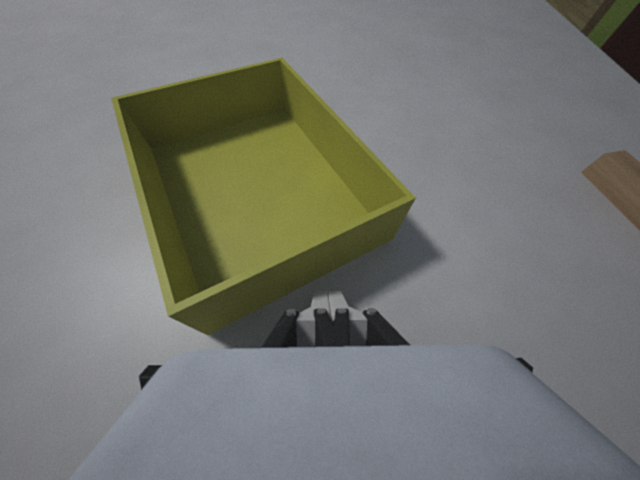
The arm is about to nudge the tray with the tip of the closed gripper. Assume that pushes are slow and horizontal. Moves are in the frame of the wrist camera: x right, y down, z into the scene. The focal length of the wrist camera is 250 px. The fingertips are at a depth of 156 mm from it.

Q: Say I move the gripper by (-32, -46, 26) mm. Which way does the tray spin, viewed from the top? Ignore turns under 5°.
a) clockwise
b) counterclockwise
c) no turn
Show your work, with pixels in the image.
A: The push goes from (327, 303) to (282, 231).
In the image, it goes mostly up.
The center of mass is at (254, 176). Projected to the push's height, it's at (256, 183).
The push's line passes through the center of mass.
Pushing up, through the center of mass, slides it with almost no turn.
Answer: c
